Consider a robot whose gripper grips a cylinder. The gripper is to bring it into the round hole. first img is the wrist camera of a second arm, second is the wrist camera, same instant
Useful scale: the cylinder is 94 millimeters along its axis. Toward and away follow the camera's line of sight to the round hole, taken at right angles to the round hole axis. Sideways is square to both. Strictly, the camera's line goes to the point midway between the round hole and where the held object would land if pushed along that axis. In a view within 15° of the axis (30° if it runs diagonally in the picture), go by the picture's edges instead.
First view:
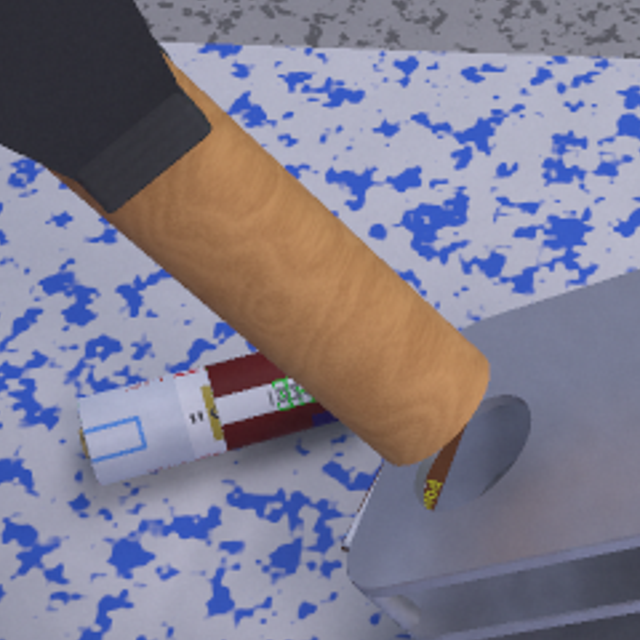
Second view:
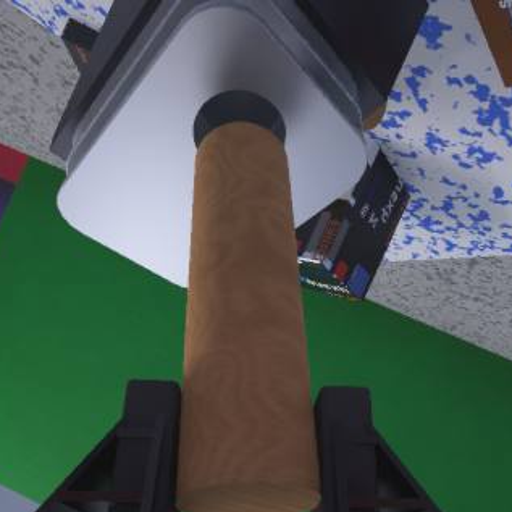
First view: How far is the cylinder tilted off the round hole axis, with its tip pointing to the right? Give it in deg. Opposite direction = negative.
3
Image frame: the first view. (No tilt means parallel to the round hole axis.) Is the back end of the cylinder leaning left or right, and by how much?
Left, 3°
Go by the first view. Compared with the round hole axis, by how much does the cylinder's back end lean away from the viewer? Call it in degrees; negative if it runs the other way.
2
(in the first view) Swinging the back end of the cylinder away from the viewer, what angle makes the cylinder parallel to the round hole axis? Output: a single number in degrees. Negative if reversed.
-2
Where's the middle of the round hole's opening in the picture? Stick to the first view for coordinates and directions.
[472, 451]
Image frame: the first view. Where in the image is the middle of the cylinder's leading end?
[435, 407]
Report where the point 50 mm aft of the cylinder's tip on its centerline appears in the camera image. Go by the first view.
[235, 228]
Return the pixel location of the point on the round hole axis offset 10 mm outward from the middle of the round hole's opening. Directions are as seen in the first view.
[438, 418]
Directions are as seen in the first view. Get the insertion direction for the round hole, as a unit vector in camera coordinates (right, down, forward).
[0.58, 0.63, 0.51]
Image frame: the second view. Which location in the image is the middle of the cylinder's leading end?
[241, 167]
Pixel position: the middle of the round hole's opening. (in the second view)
[239, 137]
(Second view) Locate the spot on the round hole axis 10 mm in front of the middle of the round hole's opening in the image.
[239, 160]
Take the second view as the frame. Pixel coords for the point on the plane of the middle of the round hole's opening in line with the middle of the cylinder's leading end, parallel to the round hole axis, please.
[242, 140]
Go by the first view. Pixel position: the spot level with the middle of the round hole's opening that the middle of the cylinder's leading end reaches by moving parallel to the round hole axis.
[474, 447]
